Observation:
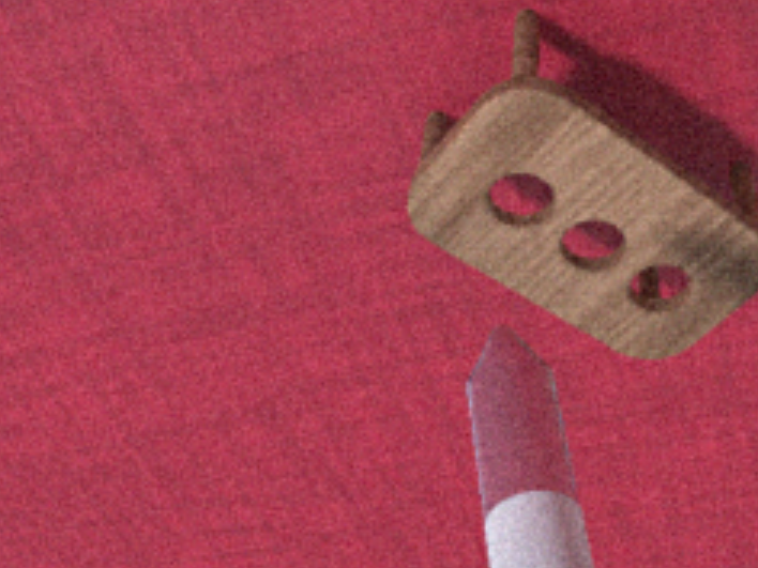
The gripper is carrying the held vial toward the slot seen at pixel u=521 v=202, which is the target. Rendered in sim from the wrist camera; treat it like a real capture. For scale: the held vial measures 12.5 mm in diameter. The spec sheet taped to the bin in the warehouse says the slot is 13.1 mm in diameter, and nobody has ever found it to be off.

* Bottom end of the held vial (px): [502, 332]
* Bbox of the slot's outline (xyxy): [487, 175, 555, 229]
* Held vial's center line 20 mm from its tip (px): [518, 430]
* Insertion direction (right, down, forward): [0.00, -0.73, 0.68]
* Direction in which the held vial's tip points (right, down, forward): [-0.15, -0.71, 0.69]
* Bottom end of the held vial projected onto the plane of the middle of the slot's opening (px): [512, 143]
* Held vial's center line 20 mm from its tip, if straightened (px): [496, 433]

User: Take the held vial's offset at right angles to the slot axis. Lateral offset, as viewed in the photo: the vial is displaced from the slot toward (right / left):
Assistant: Left

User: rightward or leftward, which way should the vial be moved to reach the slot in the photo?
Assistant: rightward

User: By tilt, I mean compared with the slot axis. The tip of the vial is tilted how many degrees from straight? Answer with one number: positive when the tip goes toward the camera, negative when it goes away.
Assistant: -2°

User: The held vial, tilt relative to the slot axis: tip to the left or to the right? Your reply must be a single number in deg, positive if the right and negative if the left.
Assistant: -8

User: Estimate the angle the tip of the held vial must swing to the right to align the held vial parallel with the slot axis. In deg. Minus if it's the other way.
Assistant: 8

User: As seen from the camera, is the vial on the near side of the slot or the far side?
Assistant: near
